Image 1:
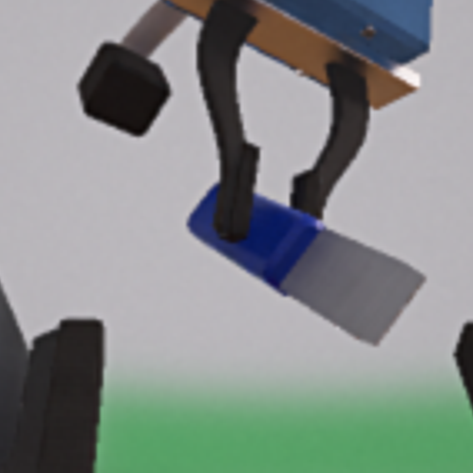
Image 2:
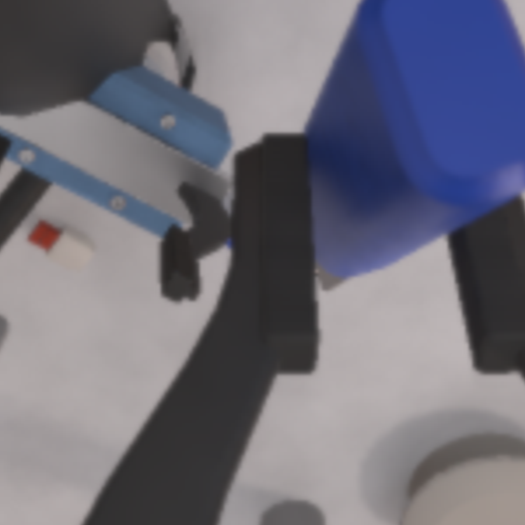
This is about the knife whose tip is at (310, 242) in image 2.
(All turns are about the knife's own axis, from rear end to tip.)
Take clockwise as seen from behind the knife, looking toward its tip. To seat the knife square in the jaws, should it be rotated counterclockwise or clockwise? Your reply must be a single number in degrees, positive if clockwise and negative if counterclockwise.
16
